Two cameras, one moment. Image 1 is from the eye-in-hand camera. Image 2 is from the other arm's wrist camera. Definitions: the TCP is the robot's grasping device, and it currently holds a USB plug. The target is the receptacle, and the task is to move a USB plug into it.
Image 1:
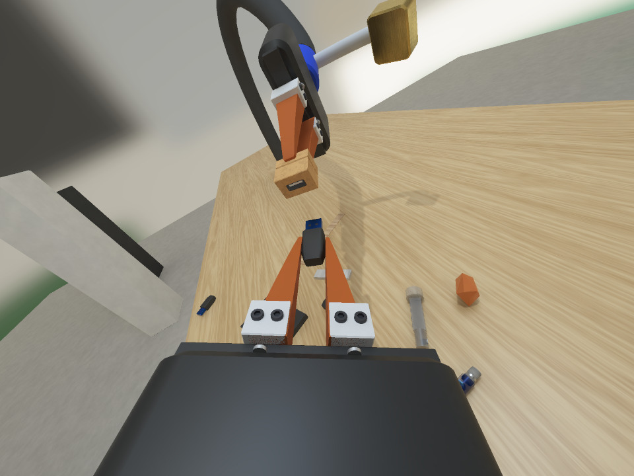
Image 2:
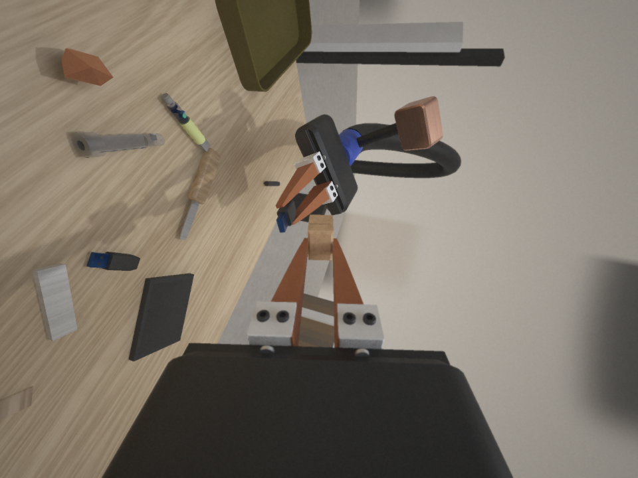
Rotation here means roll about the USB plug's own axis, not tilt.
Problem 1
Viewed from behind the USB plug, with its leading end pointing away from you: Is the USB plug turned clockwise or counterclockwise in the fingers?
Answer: counterclockwise

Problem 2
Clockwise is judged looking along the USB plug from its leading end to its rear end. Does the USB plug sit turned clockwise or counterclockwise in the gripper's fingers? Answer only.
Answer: clockwise
